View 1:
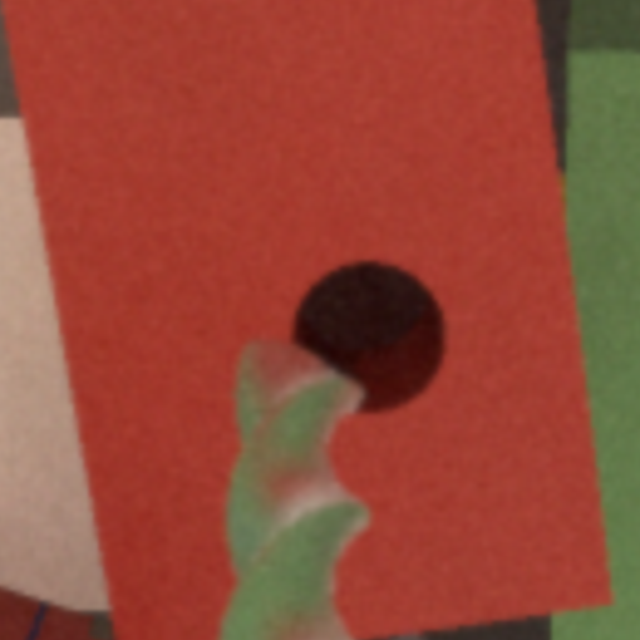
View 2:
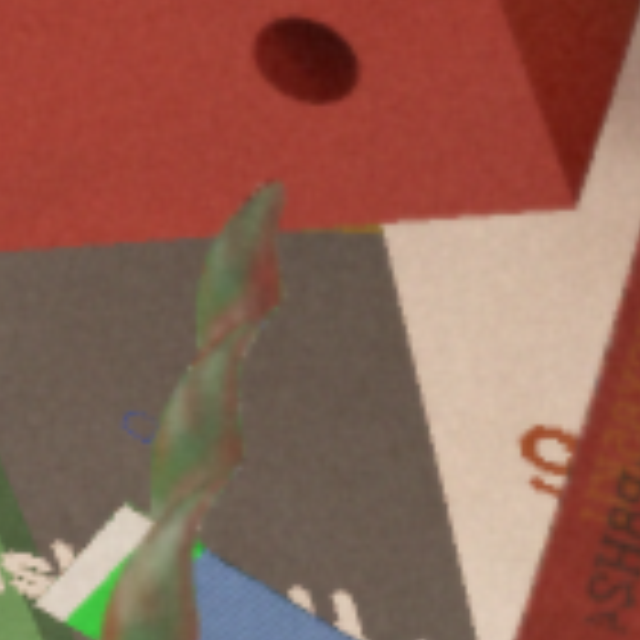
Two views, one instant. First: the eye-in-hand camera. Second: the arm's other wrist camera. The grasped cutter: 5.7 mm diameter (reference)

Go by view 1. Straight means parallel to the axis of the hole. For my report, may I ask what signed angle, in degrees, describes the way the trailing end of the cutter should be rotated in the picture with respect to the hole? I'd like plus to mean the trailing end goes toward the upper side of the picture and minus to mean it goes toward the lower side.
+8°

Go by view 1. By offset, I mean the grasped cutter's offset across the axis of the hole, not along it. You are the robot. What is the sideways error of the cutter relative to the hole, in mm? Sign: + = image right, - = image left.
-3.5 mm

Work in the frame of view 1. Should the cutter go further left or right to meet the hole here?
right

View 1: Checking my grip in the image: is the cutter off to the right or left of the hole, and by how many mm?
Left, 3.5 mm
